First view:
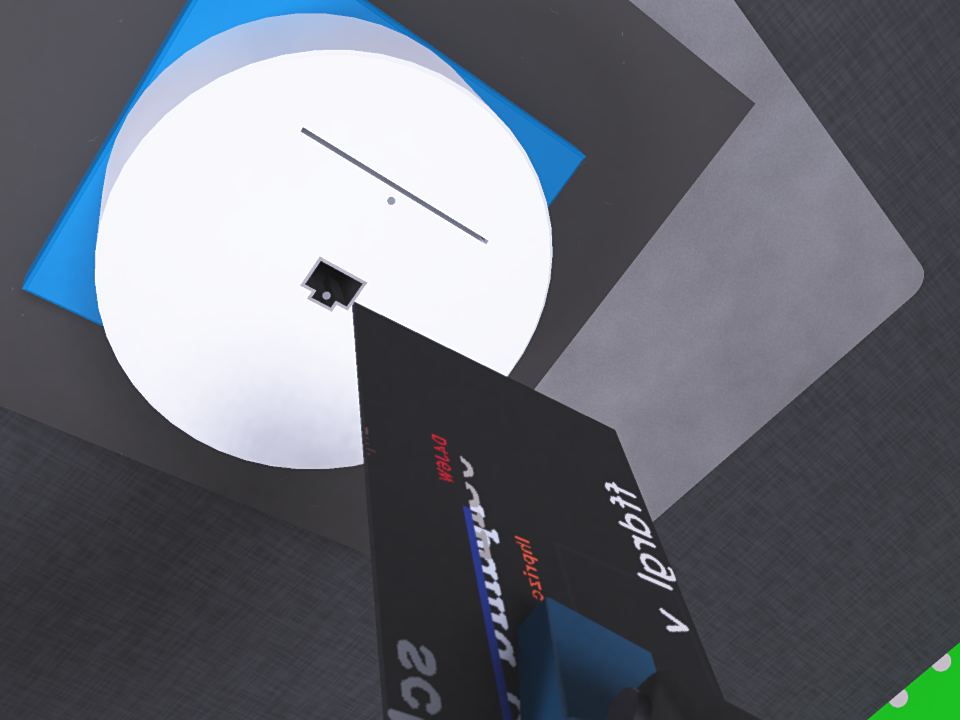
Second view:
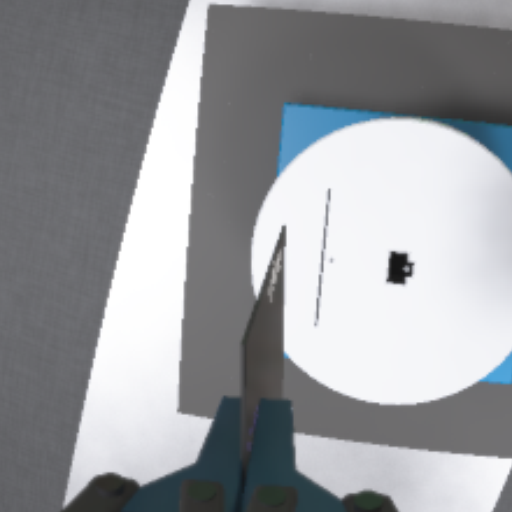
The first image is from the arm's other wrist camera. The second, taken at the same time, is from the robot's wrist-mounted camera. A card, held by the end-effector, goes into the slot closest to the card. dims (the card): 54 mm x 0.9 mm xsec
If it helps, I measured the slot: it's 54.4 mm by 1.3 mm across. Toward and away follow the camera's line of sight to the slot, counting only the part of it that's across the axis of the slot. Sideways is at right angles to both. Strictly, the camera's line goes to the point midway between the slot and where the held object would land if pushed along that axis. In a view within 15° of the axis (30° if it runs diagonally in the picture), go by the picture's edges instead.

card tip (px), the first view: (491, 370)
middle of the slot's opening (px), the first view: (399, 188)
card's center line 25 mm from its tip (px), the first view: (515, 462)
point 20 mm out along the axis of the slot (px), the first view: (416, 219)
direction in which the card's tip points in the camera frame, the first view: [-0.14, -0.54, 0.83]
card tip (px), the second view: (282, 320)
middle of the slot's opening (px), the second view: (322, 259)
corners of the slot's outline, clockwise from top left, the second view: (327, 190), (330, 191), (317, 325), (314, 324)
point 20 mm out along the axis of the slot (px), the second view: (314, 269)
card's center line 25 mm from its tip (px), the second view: (274, 355)
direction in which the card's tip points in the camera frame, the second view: [0.01, -0.12, 0.99]
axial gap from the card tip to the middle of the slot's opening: 86.1 mm
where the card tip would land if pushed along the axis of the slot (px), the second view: (326, 259)
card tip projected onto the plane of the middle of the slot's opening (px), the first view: (395, 194)
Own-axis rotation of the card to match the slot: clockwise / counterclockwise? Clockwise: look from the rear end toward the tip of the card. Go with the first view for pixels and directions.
clockwise
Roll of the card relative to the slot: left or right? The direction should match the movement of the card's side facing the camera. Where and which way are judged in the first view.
left
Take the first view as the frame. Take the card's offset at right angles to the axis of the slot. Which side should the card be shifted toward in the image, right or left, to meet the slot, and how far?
Right, 1.5 mm
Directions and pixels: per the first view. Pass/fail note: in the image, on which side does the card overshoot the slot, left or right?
Left
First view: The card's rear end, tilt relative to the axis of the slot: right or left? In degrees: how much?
left, 8°
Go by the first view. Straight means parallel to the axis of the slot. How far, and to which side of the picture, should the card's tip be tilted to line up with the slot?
8° to the left
